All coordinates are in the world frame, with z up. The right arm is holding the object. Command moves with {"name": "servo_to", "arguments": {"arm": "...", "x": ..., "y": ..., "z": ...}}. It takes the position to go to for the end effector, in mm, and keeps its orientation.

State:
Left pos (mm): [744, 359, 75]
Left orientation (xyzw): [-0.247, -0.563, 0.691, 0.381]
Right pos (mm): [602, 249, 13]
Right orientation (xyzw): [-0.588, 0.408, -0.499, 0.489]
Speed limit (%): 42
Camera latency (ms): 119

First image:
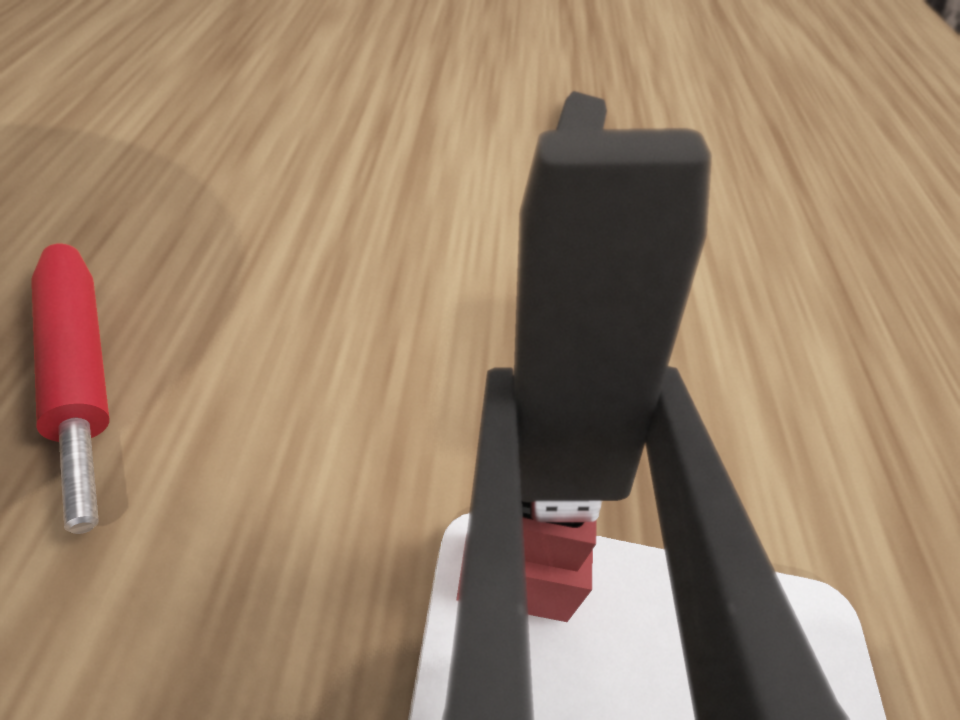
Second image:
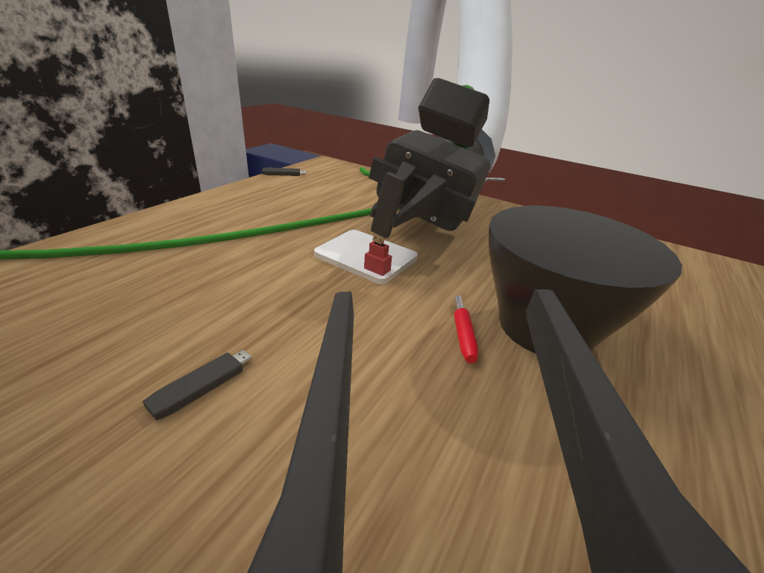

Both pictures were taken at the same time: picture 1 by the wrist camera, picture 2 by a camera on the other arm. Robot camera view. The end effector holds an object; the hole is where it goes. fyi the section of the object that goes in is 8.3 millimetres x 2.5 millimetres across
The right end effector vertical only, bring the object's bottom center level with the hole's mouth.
{"name": "servo_to", "arguments": {"arm": "right", "x": 602, "y": 249, "z": 12}}
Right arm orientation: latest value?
[-0.588, 0.408, -0.499, 0.489]
